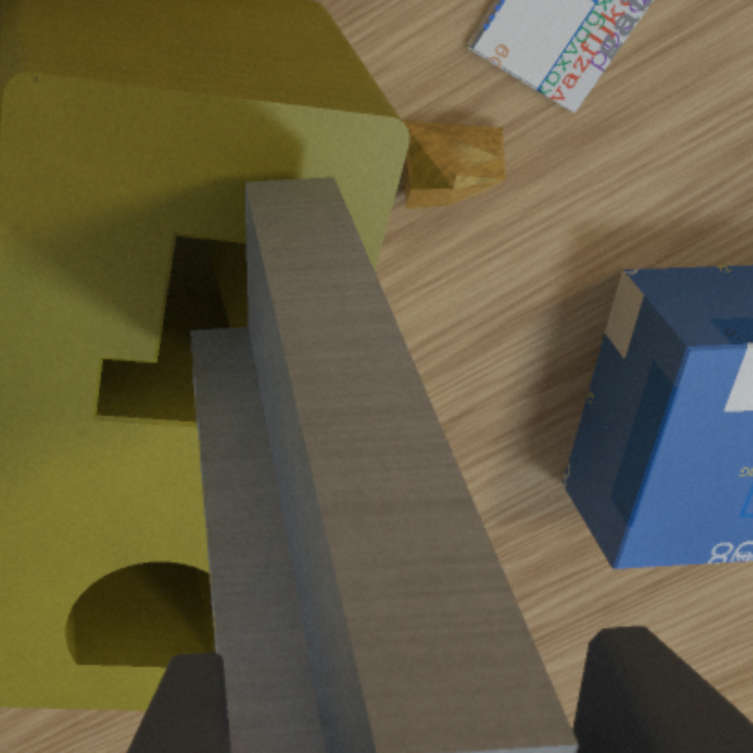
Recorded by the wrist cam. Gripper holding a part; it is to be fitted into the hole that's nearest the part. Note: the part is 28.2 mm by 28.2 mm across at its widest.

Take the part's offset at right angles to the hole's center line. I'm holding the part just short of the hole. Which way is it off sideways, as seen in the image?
Right.
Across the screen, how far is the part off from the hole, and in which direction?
14 mm to the right
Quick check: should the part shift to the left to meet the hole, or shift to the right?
It should shift to the left.
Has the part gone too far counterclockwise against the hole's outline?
Yes
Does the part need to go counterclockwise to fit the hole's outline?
No
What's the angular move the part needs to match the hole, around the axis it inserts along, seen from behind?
11 degrees clockwise
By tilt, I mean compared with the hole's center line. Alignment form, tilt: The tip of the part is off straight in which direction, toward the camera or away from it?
The tip is off straight by 7° away from the camera.
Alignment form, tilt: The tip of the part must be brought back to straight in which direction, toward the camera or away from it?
The tip must be brought back 7° toward the camera.
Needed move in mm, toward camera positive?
-8 mm
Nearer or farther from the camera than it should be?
nearer
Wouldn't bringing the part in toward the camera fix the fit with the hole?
No
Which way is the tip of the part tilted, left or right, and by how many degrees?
Right, 3 degrees
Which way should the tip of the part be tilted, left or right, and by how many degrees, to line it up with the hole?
Left, 3 degrees
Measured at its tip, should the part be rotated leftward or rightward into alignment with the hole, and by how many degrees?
Leftward, 3°
